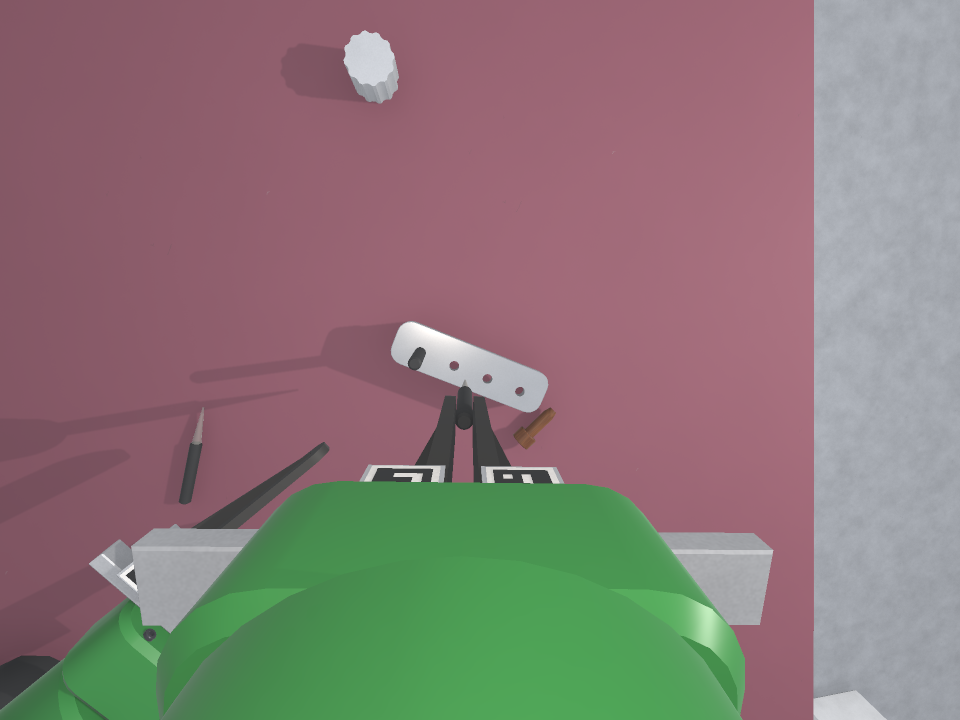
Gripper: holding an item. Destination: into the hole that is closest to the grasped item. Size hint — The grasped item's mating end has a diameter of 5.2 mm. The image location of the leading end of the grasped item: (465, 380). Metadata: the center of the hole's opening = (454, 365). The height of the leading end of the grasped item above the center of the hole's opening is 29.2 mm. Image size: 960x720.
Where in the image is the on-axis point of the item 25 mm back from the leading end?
(464, 392)

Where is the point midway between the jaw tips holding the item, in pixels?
(464, 412)

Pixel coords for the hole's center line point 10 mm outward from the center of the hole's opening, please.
(454, 368)

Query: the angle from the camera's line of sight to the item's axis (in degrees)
14

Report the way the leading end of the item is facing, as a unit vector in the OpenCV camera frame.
[-0.03, -0.18, 0.98]

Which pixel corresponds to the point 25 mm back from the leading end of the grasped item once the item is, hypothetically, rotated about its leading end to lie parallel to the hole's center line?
(467, 390)

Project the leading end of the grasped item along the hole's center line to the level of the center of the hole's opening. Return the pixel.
(463, 371)

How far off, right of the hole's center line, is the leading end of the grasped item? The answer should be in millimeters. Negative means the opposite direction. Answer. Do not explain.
5.6

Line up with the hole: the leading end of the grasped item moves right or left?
left

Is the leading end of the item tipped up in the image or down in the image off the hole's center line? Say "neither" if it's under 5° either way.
neither

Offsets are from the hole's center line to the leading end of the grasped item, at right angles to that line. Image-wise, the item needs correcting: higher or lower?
Higher

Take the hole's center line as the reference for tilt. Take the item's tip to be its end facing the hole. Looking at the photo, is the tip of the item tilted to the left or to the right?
To the right.

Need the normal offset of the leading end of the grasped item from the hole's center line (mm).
6.5
